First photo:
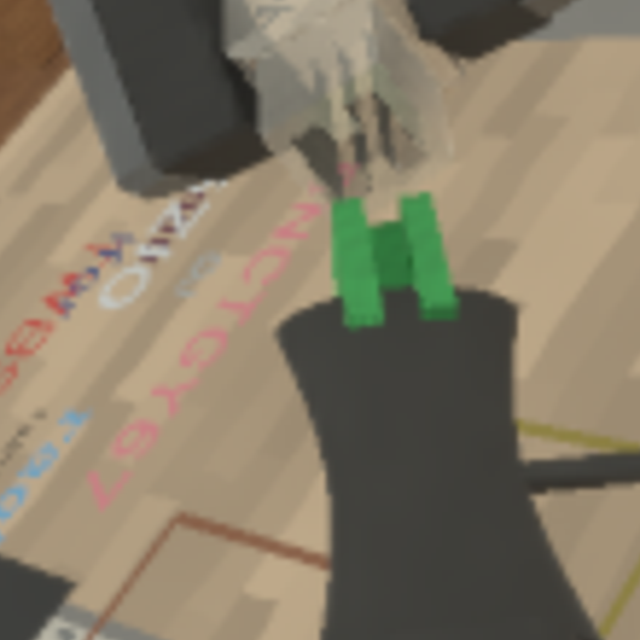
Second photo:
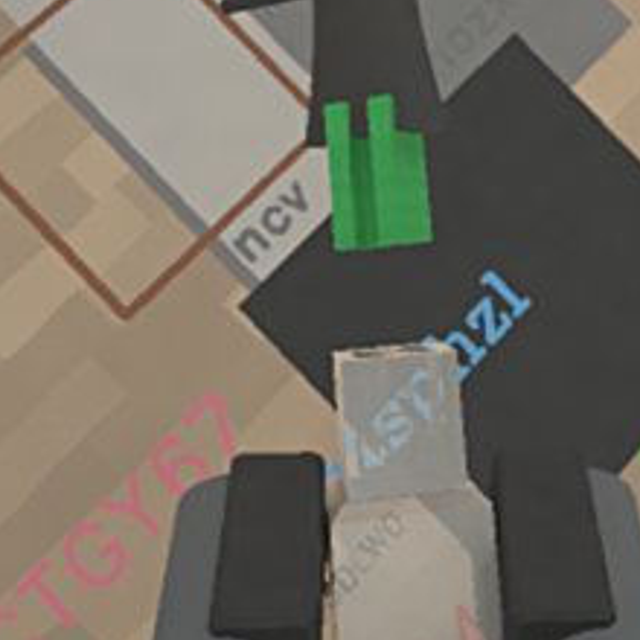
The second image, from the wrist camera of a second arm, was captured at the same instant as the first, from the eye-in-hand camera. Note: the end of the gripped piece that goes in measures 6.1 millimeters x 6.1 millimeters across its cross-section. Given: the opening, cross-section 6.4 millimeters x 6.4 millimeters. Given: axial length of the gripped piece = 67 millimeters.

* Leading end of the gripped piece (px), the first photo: [381, 237]
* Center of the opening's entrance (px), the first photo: [359, 149]
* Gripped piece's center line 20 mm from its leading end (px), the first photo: [419, 442]
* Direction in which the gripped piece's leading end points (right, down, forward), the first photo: [-0.16, -0.38, 0.91]
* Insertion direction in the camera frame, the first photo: [-0.14, -0.37, 0.92]
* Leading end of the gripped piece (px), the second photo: [384, 245]
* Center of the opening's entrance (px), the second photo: [392, 351]
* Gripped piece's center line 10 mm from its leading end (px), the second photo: [374, 128]
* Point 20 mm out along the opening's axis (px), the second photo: [374, 109]
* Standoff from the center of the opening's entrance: 8.5 mm
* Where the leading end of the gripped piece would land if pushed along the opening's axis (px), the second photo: [391, 349]
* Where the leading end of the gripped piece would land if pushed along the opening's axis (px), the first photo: [371, 166]
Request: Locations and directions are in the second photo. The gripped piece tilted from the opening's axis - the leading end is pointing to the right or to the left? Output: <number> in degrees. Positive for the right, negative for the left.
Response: 1
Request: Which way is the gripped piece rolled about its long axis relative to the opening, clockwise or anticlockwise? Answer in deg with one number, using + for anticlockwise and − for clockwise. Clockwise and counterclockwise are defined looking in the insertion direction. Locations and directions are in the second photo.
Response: -33
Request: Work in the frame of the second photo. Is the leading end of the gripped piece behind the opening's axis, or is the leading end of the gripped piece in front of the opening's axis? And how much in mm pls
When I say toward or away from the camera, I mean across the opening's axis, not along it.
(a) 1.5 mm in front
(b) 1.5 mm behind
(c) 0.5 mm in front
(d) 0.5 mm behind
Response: b
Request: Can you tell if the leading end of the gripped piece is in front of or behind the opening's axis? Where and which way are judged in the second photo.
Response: Behind
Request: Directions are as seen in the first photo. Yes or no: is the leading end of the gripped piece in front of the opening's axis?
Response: No
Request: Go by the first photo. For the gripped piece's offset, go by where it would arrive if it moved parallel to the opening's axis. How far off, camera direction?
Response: 1.4 mm too far from the camera.
